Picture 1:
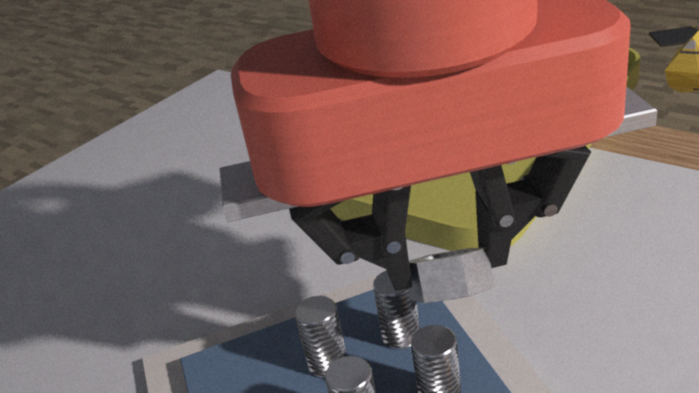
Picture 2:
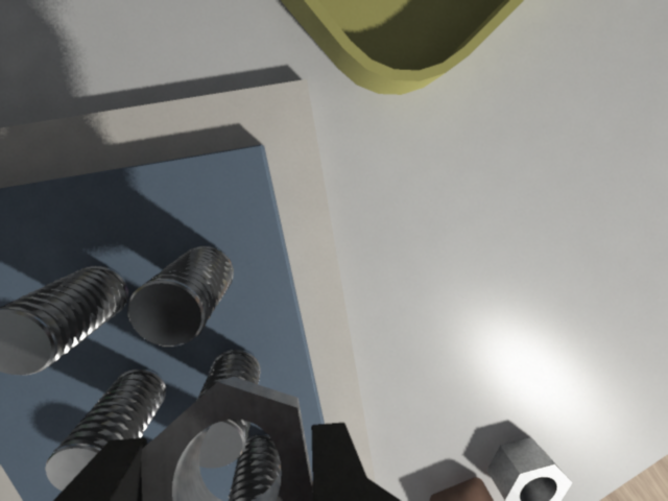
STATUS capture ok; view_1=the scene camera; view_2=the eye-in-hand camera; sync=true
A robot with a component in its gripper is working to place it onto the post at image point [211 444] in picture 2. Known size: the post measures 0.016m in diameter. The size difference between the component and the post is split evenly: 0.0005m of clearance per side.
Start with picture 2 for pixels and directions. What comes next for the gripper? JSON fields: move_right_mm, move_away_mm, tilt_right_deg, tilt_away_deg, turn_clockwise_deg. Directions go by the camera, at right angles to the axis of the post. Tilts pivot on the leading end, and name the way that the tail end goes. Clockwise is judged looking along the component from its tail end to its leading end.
{"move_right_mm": -7.0, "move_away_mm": 11.1, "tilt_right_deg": 8, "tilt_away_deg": 33, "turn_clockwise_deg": 0}
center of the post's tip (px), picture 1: [433, 339]
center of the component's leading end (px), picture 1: [452, 294]
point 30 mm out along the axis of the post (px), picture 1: [425, 271]
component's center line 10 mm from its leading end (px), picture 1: [446, 265]
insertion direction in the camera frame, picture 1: [0.14, 0.83, 0.54]
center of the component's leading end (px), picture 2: [242, 452]
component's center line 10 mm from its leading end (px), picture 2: [232, 470]
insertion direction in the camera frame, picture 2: [-0.09, -0.26, 0.96]
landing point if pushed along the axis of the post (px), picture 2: [251, 412]
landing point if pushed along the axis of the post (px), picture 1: [454, 316]
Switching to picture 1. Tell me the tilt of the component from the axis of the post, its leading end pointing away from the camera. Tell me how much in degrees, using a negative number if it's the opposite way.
-34
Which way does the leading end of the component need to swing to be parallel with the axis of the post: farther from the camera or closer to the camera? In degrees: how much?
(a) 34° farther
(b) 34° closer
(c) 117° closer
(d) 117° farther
a
